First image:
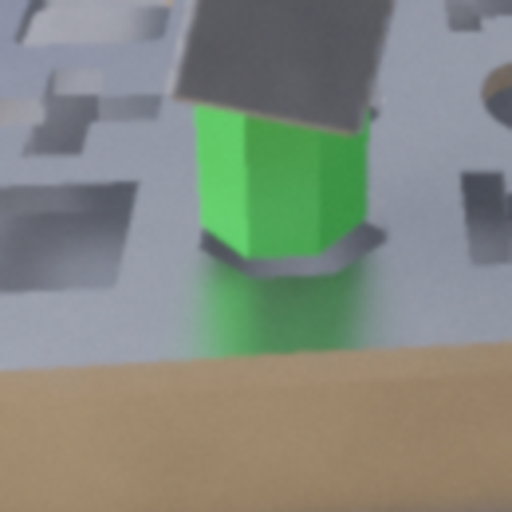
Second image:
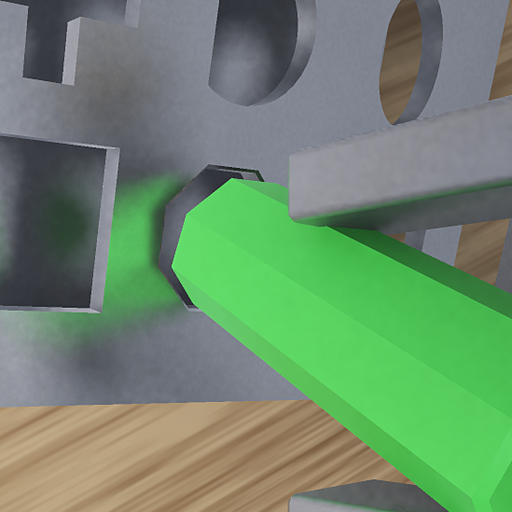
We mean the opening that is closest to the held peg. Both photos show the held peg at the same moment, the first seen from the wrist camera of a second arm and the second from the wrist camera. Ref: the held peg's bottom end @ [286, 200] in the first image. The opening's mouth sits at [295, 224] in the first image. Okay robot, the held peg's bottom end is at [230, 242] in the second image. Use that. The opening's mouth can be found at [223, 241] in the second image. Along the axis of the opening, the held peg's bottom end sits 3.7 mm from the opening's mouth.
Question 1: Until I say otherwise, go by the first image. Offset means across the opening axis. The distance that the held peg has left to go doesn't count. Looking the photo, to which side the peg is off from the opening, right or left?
Left
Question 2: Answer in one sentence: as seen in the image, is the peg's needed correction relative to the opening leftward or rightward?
Its needed correction is rightward.
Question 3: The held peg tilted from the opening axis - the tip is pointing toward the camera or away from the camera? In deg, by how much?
away, 15°
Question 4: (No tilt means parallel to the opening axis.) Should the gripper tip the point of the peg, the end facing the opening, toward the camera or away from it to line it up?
Toward the camera
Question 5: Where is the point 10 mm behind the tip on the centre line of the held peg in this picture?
[285, 147]
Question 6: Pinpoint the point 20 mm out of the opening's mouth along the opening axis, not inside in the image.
[295, 92]
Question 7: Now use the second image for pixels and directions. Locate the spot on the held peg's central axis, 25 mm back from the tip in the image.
[329, 305]
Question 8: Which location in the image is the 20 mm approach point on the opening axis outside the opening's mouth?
[304, 252]
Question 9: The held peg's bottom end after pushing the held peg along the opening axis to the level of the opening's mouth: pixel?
[217, 240]
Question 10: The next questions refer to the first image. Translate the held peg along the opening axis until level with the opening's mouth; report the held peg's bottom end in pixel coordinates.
[286, 224]
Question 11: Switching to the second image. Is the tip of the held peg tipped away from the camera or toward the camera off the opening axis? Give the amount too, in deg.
toward, 1°
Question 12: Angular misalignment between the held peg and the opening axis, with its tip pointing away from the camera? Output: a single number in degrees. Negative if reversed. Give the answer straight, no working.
-1
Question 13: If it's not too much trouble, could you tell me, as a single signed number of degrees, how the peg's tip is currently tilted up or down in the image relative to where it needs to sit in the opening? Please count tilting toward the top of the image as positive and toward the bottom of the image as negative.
+15°
